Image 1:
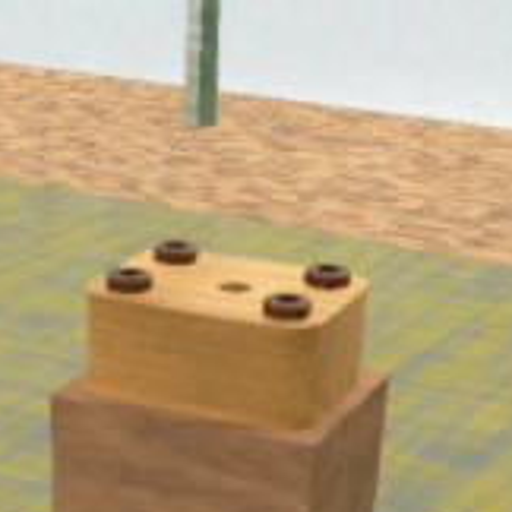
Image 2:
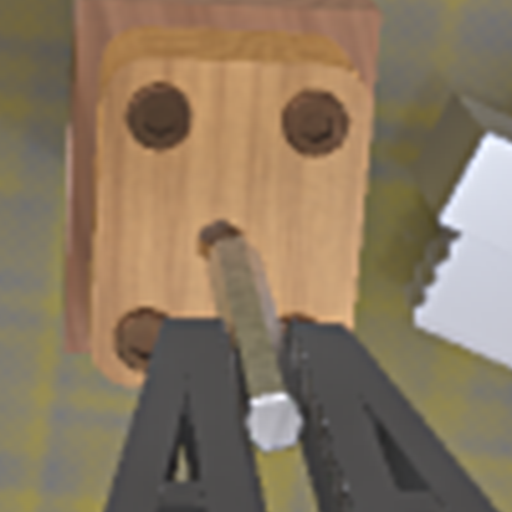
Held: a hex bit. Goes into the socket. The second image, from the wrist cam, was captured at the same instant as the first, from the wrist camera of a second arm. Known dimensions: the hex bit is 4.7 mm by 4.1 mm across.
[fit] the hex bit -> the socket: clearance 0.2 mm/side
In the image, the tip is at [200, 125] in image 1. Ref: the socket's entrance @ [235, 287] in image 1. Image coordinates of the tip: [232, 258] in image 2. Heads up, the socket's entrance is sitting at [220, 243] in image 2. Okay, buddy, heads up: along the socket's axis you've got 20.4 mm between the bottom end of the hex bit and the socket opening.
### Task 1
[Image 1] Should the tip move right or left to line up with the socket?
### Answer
right
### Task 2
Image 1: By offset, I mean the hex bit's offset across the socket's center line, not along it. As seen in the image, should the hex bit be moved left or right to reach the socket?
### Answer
Right
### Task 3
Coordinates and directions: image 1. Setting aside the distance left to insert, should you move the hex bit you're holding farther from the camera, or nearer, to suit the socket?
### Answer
Nearer
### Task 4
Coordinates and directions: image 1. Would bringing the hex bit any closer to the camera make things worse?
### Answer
No
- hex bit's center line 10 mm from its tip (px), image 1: [203, 40]
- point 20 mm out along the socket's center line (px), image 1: [243, 131]
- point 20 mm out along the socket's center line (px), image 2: [238, 319]
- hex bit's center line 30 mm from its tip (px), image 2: [269, 405]
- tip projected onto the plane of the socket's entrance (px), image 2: [215, 187]
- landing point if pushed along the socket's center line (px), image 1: [194, 283]
